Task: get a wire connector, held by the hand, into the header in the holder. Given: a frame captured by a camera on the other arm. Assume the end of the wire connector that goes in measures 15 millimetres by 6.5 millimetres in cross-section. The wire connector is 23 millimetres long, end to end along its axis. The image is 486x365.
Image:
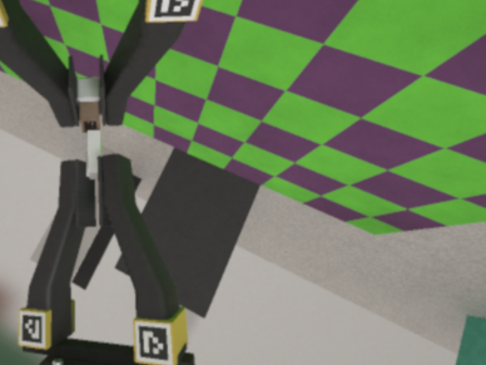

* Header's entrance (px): (90, 126)
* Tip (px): (94, 134)
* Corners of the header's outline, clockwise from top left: (82, 121), (96, 120), (97, 131), (85, 132)
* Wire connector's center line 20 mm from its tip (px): (95, 170)
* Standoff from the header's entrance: 2.8 mm
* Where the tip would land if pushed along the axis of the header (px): (94, 130)
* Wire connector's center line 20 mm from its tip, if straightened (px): (95, 170)
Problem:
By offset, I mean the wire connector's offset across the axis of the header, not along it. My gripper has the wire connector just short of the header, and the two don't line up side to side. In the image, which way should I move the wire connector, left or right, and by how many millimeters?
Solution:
Left, 2.1 mm
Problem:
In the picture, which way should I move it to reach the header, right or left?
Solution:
left
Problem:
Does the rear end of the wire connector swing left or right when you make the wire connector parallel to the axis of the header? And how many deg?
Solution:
0.0°
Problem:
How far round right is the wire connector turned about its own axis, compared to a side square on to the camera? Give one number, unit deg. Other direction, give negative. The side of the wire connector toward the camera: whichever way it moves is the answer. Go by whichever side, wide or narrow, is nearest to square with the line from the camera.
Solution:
-3.0
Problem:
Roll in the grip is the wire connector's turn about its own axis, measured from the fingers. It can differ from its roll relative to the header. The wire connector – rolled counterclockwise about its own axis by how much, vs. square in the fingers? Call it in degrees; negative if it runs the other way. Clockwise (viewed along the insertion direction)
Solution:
-24.1
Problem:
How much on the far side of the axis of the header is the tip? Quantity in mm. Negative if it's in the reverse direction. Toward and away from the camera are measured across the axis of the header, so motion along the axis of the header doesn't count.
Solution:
+5.1
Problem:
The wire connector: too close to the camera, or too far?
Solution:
Too far
